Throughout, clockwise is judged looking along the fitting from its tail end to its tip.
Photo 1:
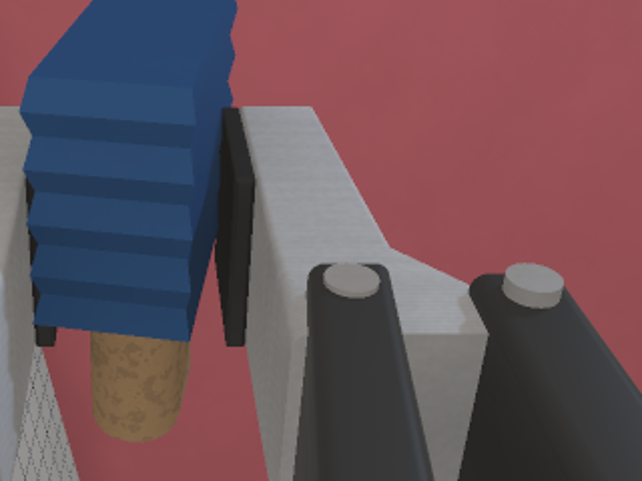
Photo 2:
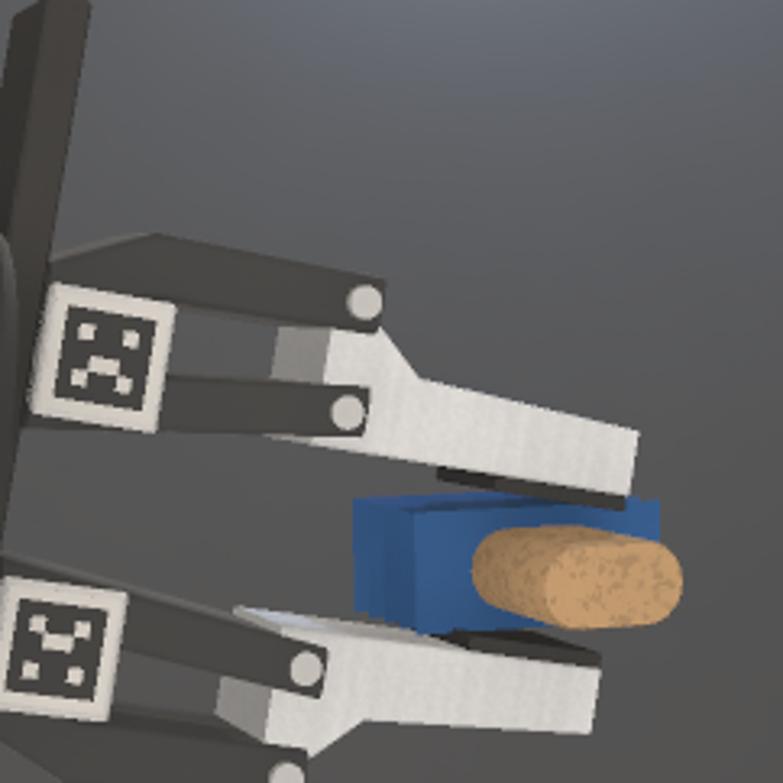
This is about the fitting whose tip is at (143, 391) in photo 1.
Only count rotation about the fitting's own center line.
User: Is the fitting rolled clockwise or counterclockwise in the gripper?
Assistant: Clockwise
